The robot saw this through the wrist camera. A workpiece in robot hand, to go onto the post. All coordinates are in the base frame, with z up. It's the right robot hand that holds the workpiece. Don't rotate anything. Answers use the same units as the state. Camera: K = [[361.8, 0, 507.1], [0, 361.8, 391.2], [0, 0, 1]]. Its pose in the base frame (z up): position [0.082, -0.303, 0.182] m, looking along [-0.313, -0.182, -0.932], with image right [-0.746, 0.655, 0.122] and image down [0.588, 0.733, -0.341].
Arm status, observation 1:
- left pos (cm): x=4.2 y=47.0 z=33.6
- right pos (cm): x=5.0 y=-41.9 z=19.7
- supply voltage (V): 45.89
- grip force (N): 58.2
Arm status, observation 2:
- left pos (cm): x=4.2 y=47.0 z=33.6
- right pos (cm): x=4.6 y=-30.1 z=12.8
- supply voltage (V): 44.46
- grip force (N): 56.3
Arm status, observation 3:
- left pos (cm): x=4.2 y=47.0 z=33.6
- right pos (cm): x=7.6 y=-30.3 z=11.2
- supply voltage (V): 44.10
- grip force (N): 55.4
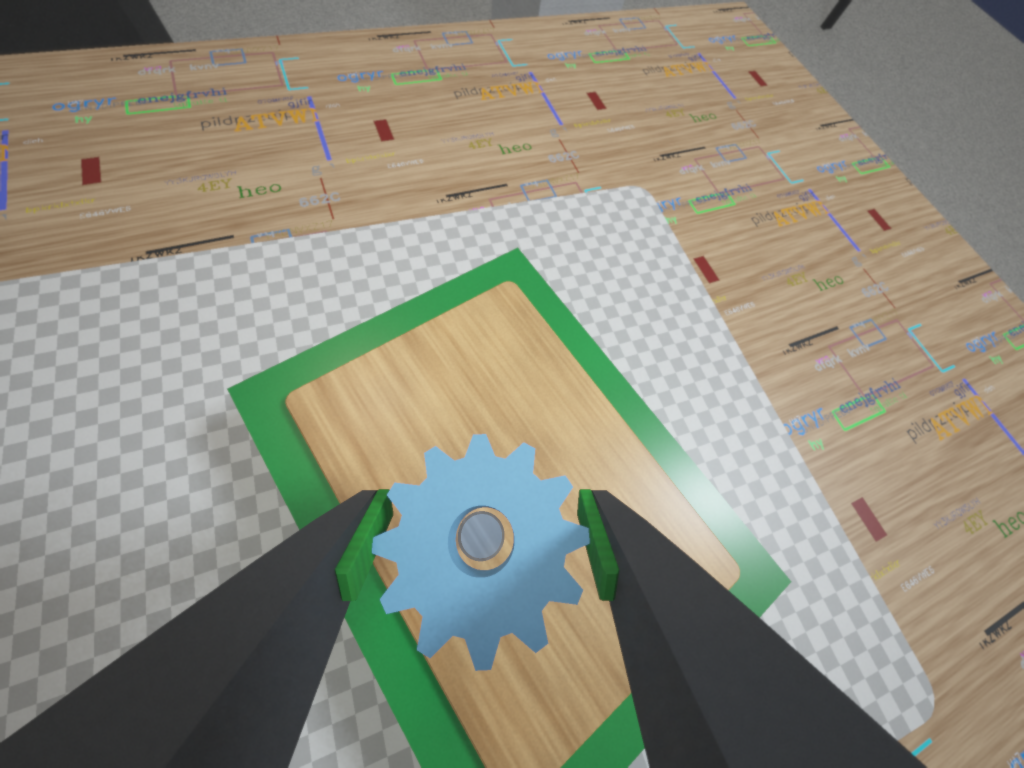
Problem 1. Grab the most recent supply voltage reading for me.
44.10 V

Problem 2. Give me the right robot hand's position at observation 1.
x=5.0 y=-41.9 z=19.7

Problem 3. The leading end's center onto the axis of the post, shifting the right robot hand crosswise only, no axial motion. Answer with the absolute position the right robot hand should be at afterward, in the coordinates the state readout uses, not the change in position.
x=7.6 y=-30.3 z=11.2

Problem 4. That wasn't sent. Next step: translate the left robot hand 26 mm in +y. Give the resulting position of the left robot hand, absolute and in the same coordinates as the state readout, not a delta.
x=4.2 y=49.6 z=33.6
